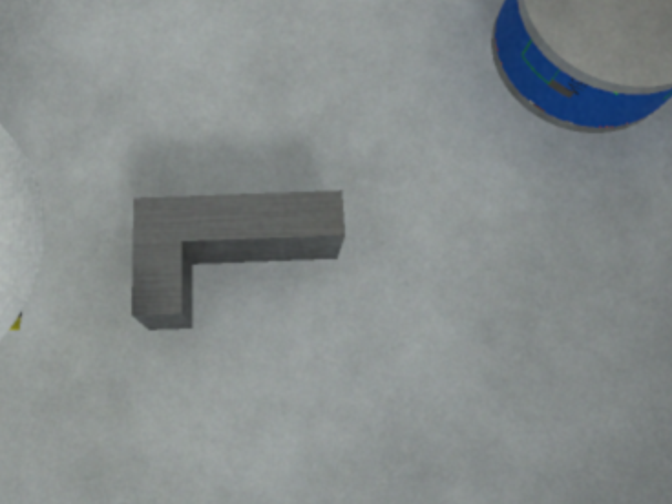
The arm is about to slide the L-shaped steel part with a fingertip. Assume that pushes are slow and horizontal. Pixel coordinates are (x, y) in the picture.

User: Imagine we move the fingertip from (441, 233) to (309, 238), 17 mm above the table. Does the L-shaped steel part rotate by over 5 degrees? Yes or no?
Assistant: No
